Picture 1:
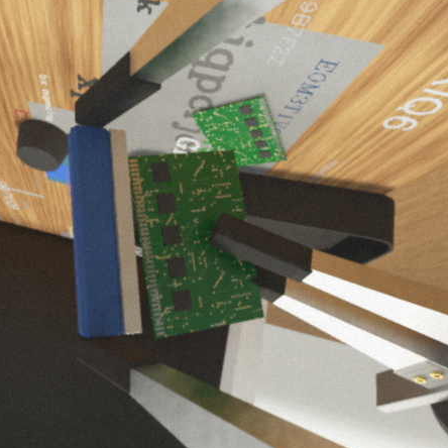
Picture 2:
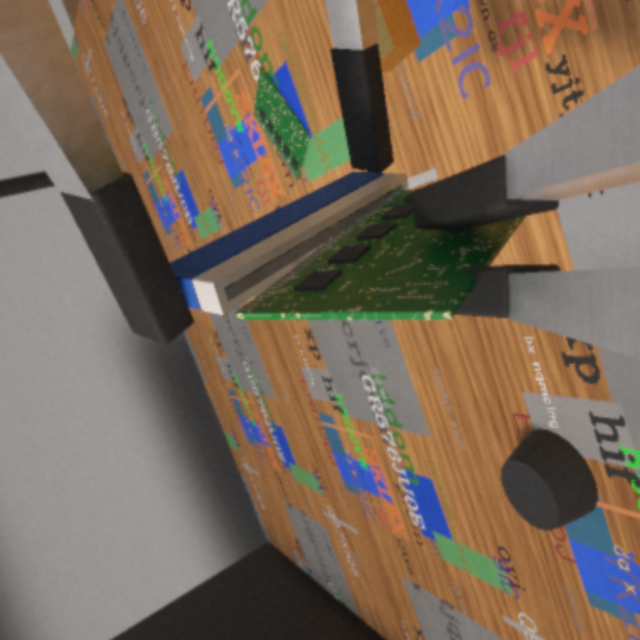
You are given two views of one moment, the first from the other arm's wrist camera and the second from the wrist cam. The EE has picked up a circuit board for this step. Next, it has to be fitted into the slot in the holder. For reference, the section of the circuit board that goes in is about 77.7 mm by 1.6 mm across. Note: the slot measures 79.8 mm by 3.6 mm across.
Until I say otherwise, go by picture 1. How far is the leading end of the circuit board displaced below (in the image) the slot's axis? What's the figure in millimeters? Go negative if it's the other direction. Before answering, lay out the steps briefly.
Leading end at (141, 246), slot at (128, 229)
Gap along the axis ≈ 5.1 mm
Pushed straight in, it lands at (130, 246)
Its miss has a component of 17.0 px toward the bottom of the picture
Scale that way ≈ 2.38 px/mm
Offset = 17.0 / 2.38 = 7.1 mm
Answer: 7.1

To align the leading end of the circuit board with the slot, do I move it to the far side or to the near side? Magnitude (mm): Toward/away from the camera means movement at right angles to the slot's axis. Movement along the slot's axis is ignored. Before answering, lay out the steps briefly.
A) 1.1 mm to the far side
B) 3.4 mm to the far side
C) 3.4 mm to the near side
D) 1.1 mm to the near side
Picture 1: leading end at (141, 246), slot at (128, 229)
Picture 2: leading end at (329, 243), slot at (331, 231)
Let g be the gap along the axis, d the offset away from picture 1's camera, and s the offset downward in picture 1
s ≈ 7.1 mm
In picture 1 it looks 5.2 mm out along the axis: 0.9 g - 0.43 d + 0.01 s = 5.2
In picture 2 it looks 3.2 mm across the axis (down is positive): 0.82 d + 0.58 s = 3.2
Solving: g = 5.2 mm, d = -1.1 mm
Answer: A

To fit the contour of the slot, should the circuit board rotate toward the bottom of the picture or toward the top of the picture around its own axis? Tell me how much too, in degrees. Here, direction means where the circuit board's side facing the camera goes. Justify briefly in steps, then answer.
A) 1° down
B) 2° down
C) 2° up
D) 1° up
Across its leading end, its midline runs from (127, 161) to (155, 334)
Matched to the slot, that would run from (126, 162) to (156, 334)
So it's rolled about 2° toward the bottom of the picture
Answer: C

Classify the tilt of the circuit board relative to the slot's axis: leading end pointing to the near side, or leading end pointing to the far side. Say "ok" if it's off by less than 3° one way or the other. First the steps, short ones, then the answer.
Leading end at (141, 246)
30 mm back along its center line: (204, 237)
If it were straight, that would be at (200, 245)
The difference has a component of 4.3 px to the near side
At about 1.4 px/mm, that's 4.3 / 1.4 = 3.1 mm
Its tail end leans asin(3.1 / 30) = 6° that way, so its leading end points to the far side
Answer: Far side

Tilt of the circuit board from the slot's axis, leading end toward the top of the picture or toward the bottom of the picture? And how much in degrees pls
Down, 6°

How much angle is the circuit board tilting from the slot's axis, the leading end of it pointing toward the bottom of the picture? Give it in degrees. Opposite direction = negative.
6

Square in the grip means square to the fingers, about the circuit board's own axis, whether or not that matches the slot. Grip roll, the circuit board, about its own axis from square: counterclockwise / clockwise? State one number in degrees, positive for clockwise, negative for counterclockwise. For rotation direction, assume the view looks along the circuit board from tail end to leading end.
-27
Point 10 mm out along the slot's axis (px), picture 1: (150, 229)
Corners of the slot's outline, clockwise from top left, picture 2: (223, 287), (403, 182), (405, 193), (228, 301)
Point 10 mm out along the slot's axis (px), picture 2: (359, 234)
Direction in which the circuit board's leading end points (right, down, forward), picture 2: [-0.89, 0.02, 0.46]
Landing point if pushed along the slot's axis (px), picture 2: (315, 241)
